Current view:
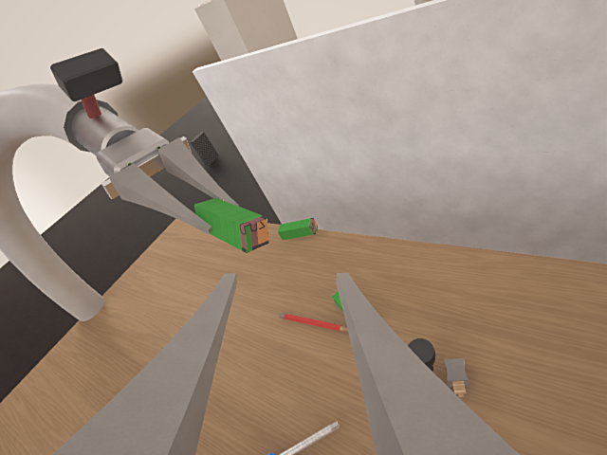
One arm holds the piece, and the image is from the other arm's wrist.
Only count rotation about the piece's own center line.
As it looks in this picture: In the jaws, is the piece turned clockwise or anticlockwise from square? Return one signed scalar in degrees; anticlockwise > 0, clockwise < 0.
-19
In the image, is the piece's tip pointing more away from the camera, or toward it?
Toward
